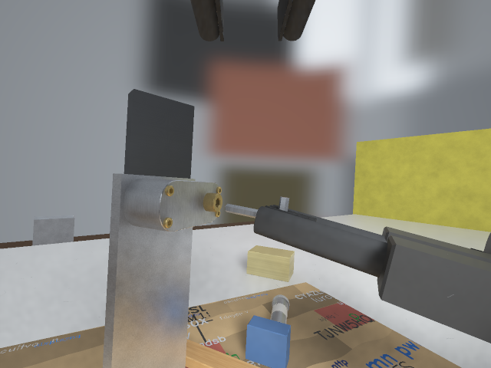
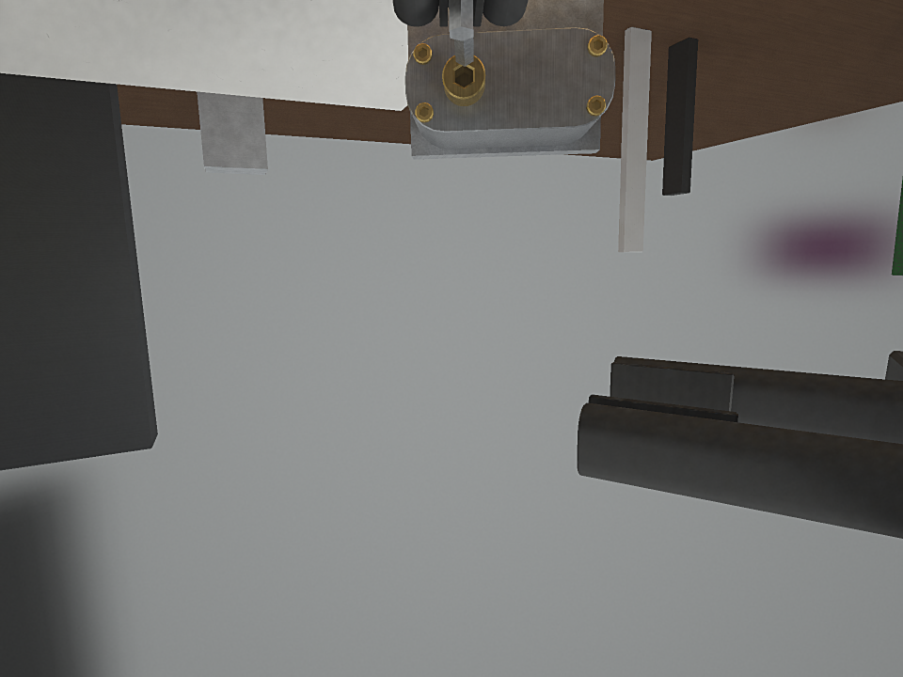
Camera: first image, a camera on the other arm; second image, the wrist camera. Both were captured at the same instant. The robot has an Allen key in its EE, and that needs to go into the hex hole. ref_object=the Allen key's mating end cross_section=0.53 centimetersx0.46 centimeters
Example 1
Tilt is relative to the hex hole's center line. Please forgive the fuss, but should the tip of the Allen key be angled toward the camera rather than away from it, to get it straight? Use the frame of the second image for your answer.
No
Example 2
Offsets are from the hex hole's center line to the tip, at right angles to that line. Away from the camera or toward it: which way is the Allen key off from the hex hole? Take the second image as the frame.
away
